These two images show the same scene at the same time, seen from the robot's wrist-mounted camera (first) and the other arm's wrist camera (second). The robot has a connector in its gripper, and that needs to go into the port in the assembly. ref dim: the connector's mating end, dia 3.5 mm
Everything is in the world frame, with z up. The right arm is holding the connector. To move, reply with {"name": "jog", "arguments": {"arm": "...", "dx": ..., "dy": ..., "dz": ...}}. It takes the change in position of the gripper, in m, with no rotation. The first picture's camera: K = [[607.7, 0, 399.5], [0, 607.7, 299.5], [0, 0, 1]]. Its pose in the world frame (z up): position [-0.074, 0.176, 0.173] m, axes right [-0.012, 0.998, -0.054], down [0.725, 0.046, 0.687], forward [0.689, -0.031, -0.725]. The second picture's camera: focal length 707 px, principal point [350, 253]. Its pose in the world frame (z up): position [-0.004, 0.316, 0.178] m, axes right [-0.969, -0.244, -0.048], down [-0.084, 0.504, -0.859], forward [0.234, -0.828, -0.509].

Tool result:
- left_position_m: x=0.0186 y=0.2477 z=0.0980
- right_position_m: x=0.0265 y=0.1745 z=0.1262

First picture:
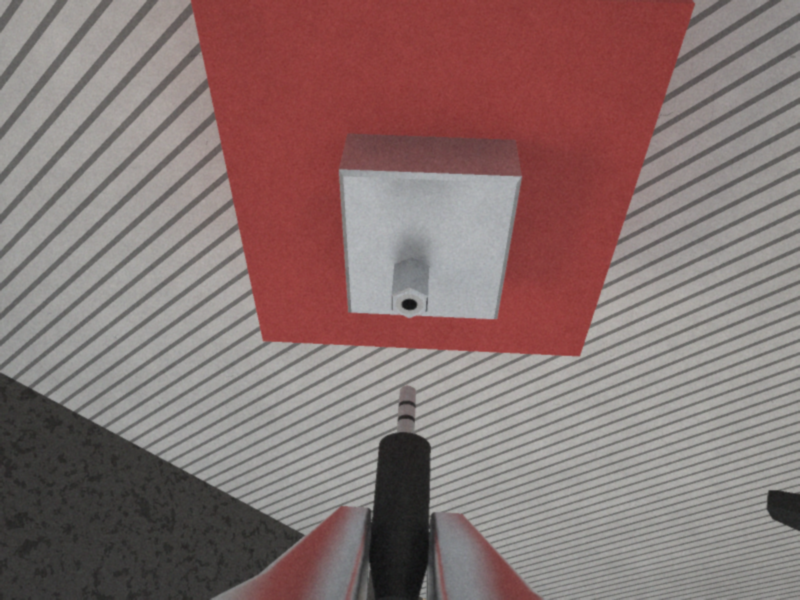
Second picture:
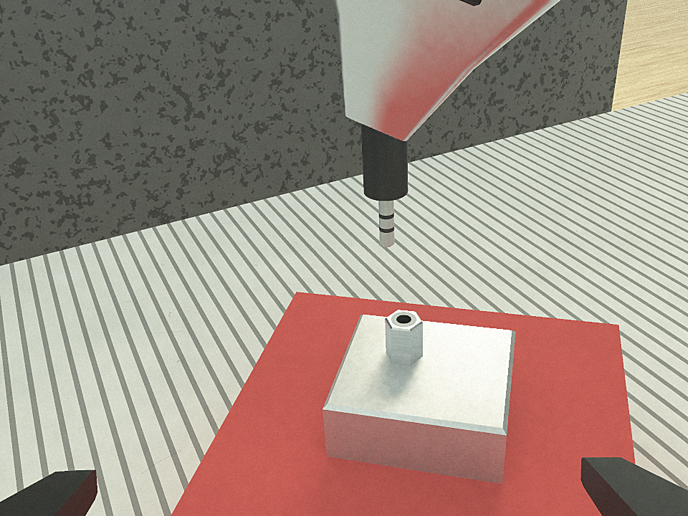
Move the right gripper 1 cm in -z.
{"name": "jog", "arguments": {"arm": "right", "dx": 0.0000, "dy": 0.0000, "dz": -0.0100}}
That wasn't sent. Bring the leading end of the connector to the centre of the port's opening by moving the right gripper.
{"name": "jog", "arguments": {"arm": "right", "dx": -0.0036, "dy": -0.0007, "dz": -0.0218}}
